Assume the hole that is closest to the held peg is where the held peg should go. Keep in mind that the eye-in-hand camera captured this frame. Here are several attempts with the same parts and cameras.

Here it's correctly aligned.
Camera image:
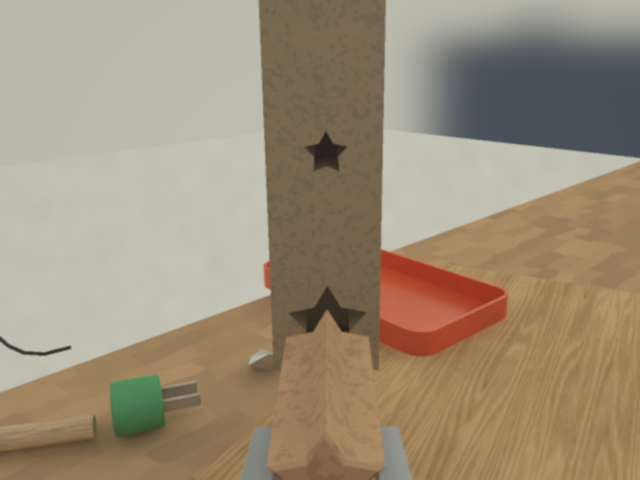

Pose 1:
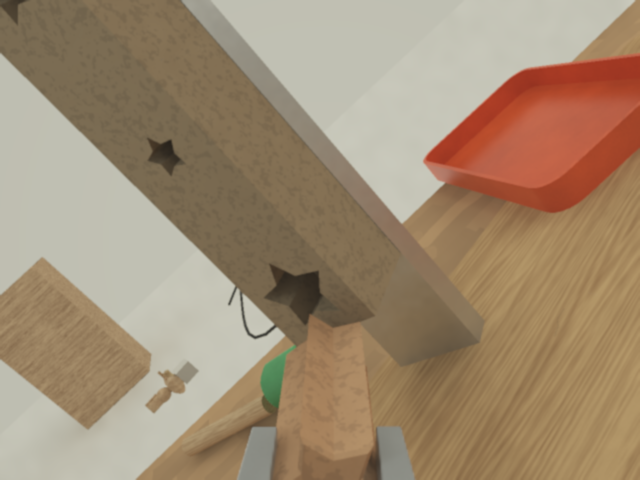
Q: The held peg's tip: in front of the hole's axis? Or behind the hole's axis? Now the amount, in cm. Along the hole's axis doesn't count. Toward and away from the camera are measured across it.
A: Behind, 0.95 cm
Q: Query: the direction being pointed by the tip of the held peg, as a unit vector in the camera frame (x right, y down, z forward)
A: [0.01, -0.31, 0.95]
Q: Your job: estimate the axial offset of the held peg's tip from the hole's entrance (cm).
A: 0.85 cm

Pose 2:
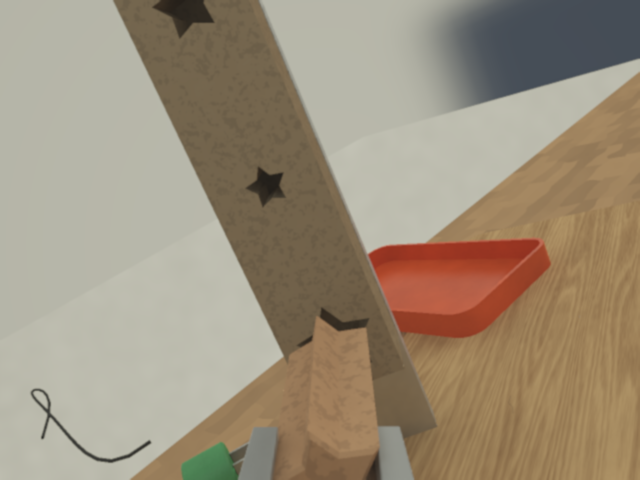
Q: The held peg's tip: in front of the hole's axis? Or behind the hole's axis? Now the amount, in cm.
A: In front, 0.50 cm
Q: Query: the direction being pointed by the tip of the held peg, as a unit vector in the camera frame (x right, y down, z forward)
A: [0.02, -0.28, 0.96]
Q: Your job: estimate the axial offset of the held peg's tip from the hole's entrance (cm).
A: 1.77 cm

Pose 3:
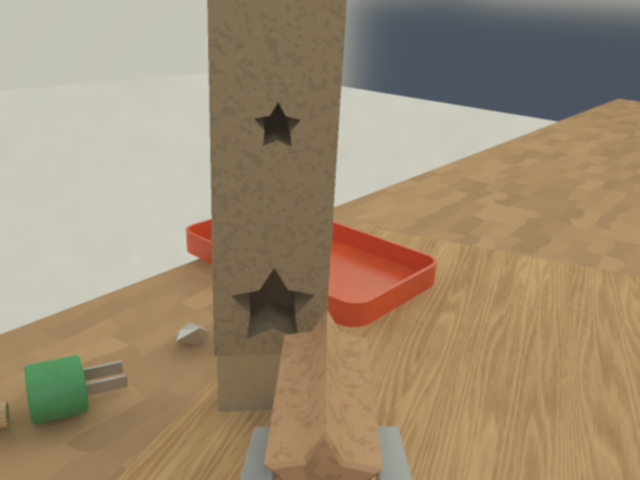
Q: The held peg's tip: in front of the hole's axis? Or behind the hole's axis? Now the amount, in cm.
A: Behind, 1.35 cm
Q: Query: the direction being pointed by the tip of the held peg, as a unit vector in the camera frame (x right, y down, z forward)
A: [0.01, -0.31, 0.95]
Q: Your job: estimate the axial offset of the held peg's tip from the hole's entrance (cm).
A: 1.32 cm

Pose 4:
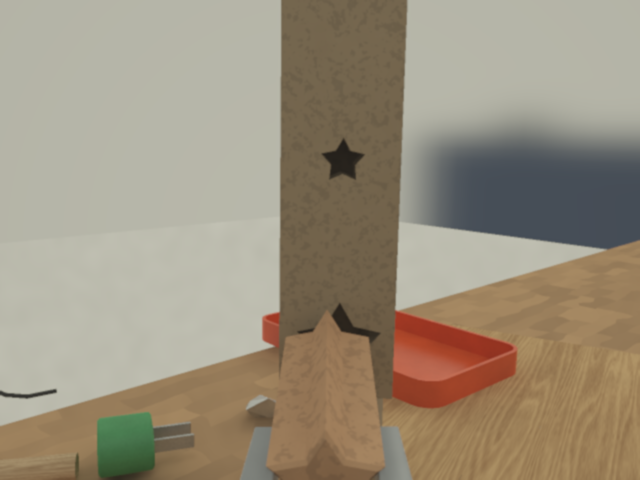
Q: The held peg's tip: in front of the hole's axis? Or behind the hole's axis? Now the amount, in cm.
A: In front, 0.05 cm
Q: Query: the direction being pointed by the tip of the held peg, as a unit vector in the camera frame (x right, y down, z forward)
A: [0.01, -0.31, 0.95]
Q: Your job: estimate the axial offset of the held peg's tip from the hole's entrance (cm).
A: 0.38 cm

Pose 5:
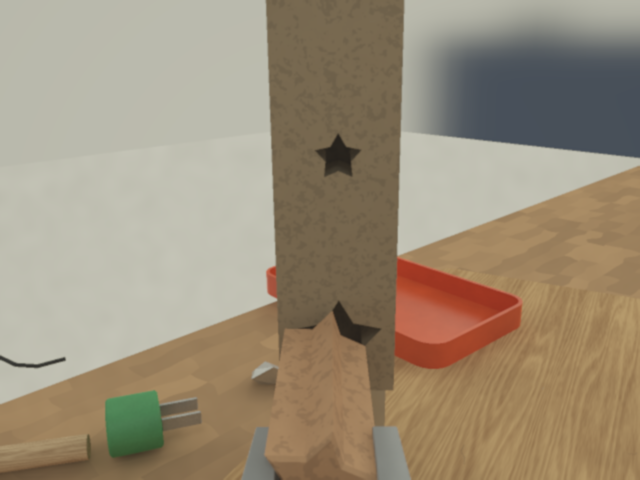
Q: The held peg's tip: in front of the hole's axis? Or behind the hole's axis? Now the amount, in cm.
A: Behind, 0.18 cm
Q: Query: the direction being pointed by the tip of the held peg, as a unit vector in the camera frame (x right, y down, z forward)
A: [0.01, -0.31, 0.95]
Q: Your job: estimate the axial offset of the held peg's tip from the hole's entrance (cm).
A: 0.18 cm

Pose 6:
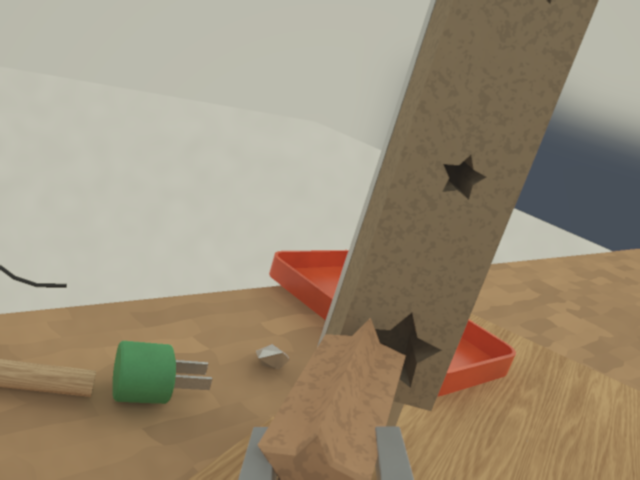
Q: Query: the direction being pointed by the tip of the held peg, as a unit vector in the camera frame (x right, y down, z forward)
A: [0.24, -0.26, 0.93]
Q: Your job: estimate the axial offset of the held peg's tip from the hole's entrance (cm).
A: 0.34 cm
